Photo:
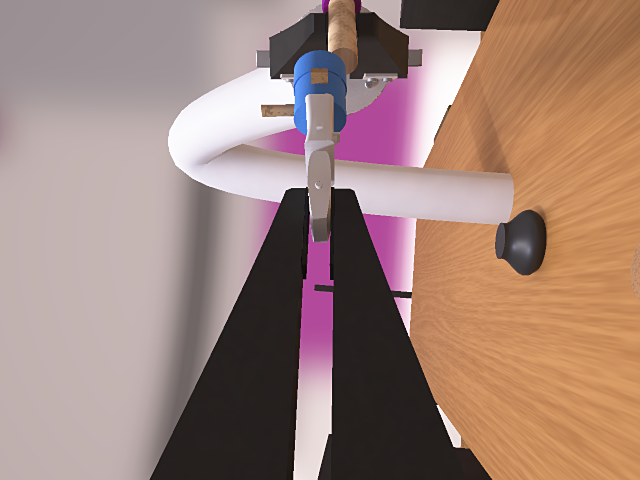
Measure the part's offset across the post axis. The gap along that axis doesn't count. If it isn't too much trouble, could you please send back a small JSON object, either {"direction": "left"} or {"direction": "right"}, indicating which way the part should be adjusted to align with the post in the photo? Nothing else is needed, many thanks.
{"direction": "right"}

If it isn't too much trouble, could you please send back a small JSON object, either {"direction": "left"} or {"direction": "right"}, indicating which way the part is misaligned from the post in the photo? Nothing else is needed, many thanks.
{"direction": "left"}

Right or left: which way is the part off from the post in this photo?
It's off to the left.

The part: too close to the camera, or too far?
Too far

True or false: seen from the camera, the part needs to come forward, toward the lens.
True

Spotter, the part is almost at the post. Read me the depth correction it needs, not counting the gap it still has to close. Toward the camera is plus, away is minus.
+1 mm

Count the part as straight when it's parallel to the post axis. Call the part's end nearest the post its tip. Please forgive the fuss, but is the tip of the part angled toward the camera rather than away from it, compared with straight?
Yes

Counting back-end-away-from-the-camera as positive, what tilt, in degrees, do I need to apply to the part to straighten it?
-7 degrees

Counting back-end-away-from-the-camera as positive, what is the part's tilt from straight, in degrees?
7 degrees
